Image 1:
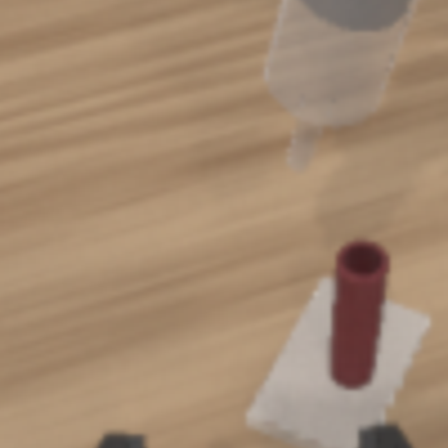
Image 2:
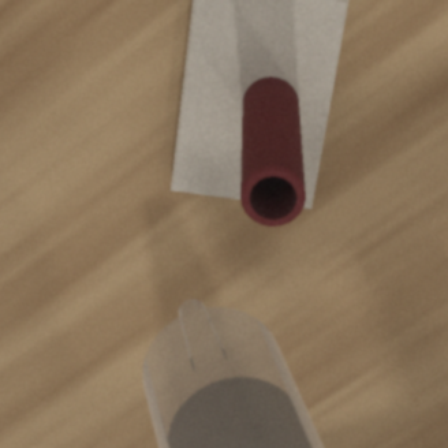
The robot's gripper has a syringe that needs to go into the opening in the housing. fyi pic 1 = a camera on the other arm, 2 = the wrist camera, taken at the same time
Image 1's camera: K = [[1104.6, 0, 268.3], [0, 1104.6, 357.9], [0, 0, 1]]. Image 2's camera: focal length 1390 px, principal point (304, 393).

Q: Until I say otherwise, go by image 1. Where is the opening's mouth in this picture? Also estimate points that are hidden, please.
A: (362, 259)

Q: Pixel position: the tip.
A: (298, 163)

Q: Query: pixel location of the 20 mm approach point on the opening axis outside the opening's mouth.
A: (370, 182)

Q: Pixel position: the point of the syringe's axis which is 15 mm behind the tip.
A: (320, 91)

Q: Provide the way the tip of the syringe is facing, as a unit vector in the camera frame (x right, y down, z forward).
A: [-0.19, 0.53, 0.83]

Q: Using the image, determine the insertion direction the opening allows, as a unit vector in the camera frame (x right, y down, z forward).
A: [0.01, 0.53, 0.85]

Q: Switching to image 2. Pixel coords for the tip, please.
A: (191, 311)

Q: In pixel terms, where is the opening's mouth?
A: (273, 198)

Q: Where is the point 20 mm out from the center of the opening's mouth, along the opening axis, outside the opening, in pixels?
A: (274, 263)

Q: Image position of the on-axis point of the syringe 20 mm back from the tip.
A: (217, 384)

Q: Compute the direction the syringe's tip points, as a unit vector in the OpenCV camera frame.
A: [-0.22, -0.47, 0.85]

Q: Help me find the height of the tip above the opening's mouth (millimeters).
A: 25.4

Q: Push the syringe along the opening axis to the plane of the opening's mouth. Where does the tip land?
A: (198, 224)

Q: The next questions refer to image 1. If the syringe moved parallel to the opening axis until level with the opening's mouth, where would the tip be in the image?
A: (296, 263)

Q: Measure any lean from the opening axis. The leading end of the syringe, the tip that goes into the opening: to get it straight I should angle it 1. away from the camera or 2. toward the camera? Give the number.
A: 1

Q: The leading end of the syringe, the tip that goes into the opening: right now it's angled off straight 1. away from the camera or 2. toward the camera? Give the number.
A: 2

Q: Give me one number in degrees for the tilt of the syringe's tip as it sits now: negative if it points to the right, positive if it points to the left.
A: +11°

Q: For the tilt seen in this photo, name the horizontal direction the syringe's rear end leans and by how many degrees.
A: Right, 11°

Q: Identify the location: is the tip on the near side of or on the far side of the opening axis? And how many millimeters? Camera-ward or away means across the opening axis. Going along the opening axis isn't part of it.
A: 1.6 mm to the near side
